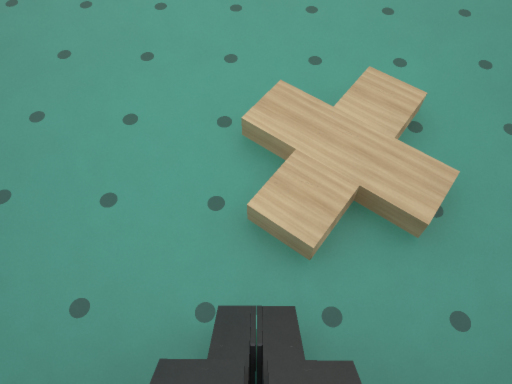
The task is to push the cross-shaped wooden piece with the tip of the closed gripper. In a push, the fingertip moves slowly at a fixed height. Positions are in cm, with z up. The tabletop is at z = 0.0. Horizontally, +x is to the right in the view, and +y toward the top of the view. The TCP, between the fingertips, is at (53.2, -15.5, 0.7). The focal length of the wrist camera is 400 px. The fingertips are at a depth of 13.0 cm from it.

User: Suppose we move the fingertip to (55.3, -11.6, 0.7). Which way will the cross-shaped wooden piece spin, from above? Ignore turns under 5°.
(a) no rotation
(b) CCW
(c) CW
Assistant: a

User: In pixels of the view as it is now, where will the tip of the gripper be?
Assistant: (311, 219)

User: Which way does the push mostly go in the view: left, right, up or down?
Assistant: up

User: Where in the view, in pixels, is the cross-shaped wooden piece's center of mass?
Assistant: (343, 151)

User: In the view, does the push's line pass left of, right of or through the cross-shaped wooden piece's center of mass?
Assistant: Through it

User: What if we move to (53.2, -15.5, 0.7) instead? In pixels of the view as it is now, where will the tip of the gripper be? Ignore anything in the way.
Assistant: (254, 326)

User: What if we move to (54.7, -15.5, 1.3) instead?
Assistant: (305, 320)

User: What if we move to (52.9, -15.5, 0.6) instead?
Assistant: (245, 326)
